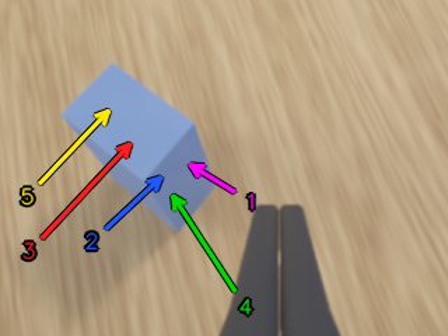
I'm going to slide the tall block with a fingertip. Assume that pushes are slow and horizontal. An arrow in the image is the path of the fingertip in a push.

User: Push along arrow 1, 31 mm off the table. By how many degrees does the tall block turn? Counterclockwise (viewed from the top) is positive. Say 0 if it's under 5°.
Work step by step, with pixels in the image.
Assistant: The push goes from [233, 191] to [191, 165].
In the image, it goes mostly left.
The center of mass is at [148, 155]. Projected to the push's height, it's at [153, 164].
The push's line passes above the center of mass.
Pushing left, above the center of mass, turns it counterclockwise.
Answer: 10
